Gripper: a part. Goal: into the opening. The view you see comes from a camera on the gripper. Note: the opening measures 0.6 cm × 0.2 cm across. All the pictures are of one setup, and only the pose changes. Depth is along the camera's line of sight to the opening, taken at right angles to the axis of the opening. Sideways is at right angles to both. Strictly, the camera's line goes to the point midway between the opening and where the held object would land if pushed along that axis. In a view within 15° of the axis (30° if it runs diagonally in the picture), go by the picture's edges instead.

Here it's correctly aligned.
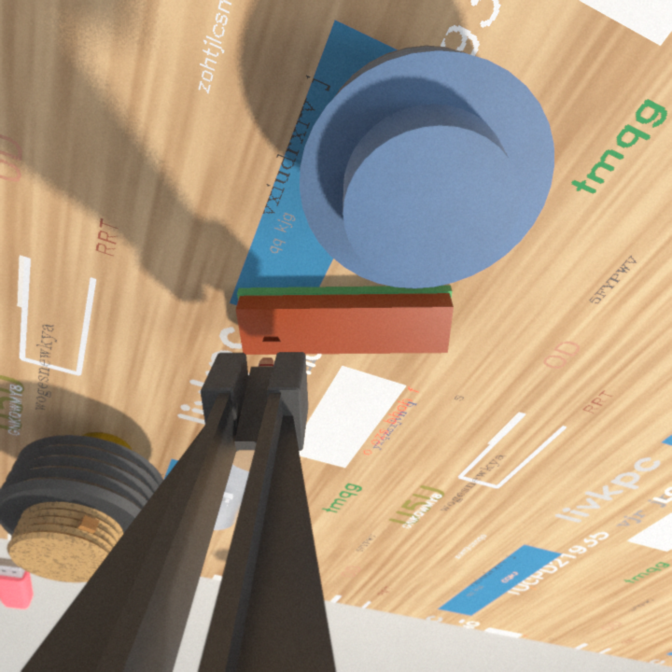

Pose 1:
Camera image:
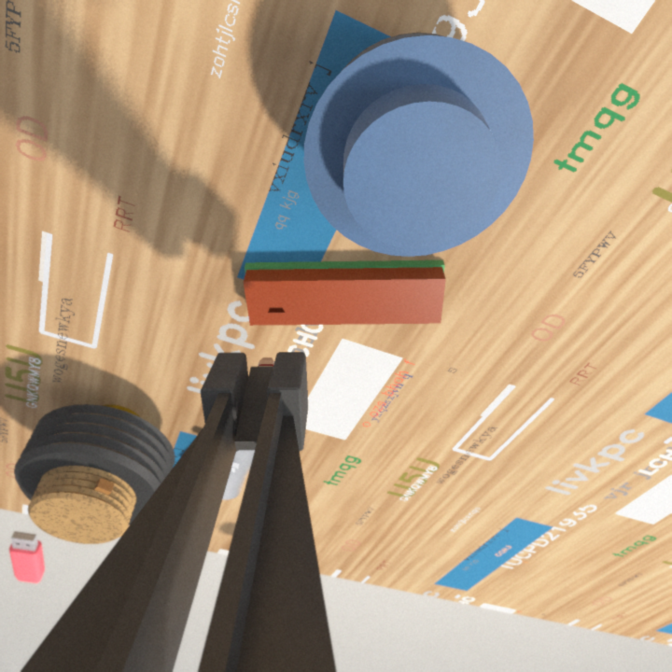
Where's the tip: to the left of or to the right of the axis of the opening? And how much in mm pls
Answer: 0.0 mm

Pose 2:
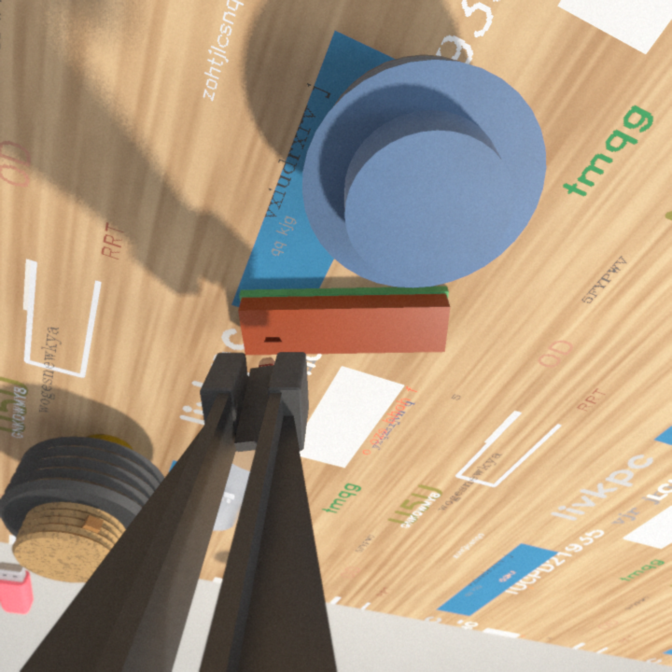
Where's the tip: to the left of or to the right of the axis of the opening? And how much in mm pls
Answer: Left, 0.6 mm

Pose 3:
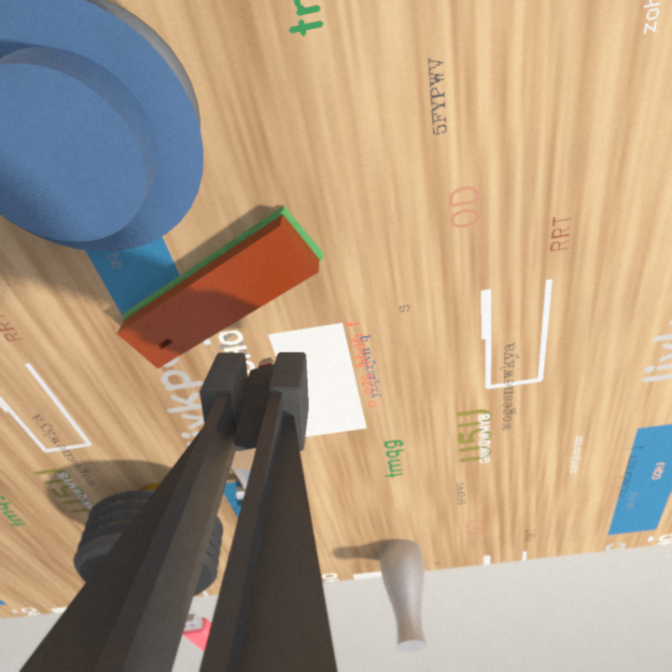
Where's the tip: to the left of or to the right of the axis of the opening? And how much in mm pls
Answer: Right, 31.3 mm

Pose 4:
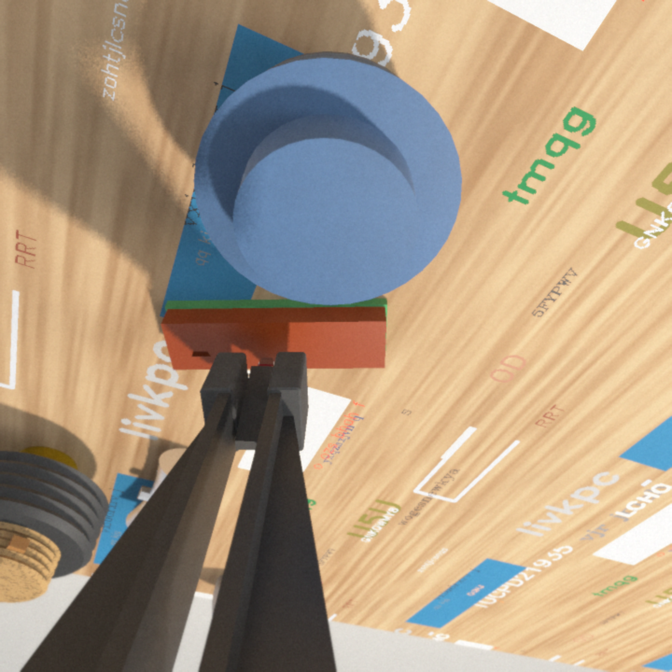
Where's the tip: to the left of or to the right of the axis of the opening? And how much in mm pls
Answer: Right, 19.8 mm

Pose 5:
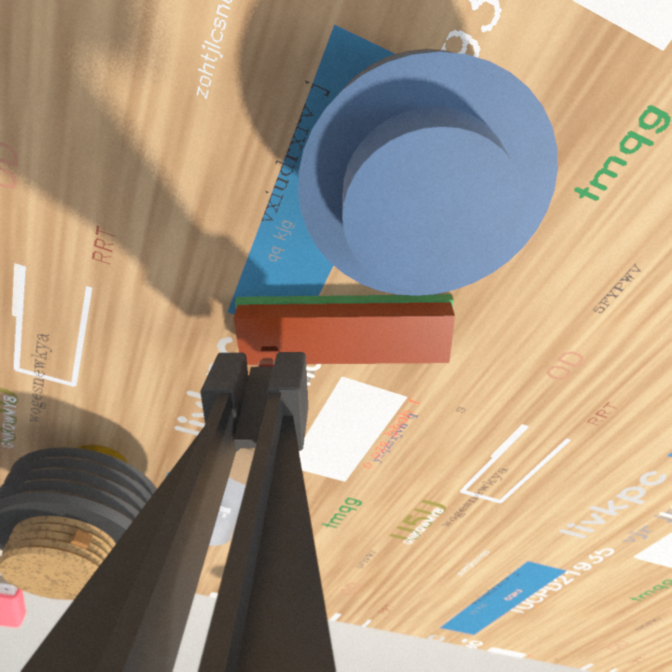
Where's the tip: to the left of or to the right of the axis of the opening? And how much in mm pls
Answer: Right, 0.1 mm

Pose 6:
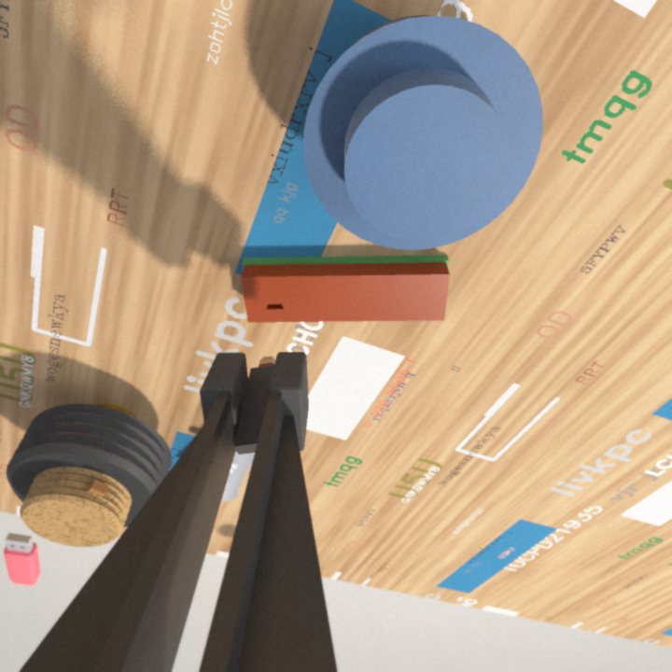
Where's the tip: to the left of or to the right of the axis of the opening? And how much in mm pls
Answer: Right, 0.7 mm

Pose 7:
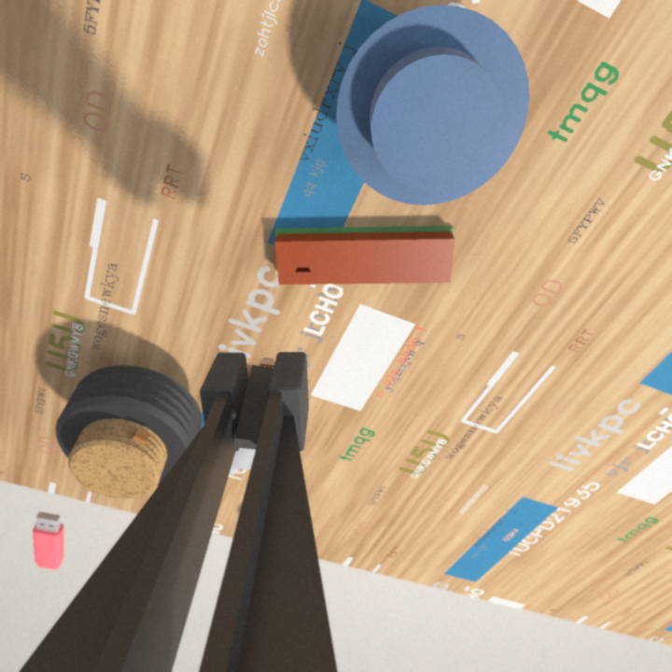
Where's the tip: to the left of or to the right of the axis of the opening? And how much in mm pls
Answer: Left, 5.9 mm
